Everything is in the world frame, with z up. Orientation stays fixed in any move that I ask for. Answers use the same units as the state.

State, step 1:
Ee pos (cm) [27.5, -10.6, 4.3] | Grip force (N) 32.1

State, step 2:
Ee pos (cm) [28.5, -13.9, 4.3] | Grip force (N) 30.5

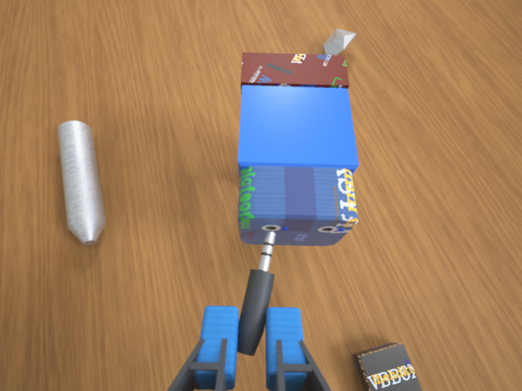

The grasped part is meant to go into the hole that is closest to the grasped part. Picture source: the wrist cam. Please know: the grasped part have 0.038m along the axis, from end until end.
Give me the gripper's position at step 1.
[27.5, -10.6, 4.3]
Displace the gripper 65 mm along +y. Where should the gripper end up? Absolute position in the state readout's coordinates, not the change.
[28.5, -7.4, 4.3]
